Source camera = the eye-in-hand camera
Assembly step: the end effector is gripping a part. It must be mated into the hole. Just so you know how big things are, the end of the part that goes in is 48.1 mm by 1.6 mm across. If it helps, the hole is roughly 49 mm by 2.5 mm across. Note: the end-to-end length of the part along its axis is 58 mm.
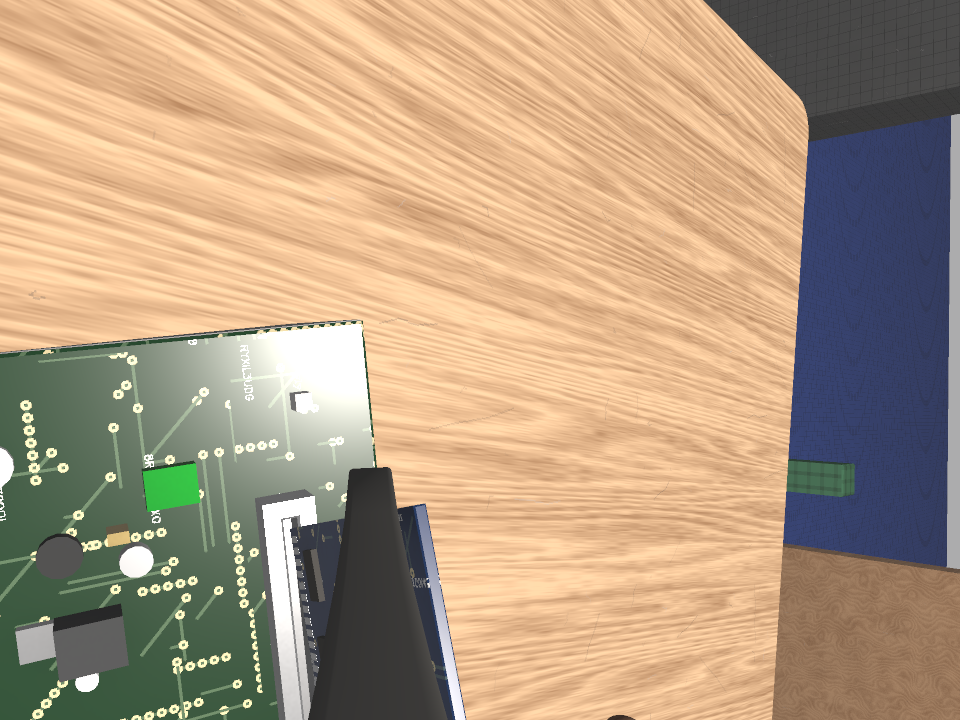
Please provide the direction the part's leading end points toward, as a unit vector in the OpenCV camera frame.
[-0.45, 0.22, 0.87]

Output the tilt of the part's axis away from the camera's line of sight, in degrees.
17.0

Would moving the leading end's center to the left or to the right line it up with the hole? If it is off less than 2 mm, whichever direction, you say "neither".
neither

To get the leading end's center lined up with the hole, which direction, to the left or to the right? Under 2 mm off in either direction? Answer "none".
none

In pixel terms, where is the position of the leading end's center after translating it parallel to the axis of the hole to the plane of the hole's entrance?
(306,651)

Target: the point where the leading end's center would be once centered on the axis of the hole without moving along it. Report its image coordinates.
(315,666)

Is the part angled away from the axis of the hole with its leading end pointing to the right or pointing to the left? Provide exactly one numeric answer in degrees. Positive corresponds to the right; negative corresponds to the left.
-1.7

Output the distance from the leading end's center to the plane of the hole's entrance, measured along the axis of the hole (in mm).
7.5

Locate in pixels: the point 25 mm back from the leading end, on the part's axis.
(363,683)

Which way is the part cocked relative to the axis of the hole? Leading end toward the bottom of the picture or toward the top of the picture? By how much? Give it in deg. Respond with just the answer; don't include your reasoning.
14.9° down

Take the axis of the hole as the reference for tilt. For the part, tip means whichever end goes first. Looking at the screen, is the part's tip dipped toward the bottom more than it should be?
Yes

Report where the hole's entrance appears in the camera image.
(304,651)

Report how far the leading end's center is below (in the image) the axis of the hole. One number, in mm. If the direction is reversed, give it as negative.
0.0
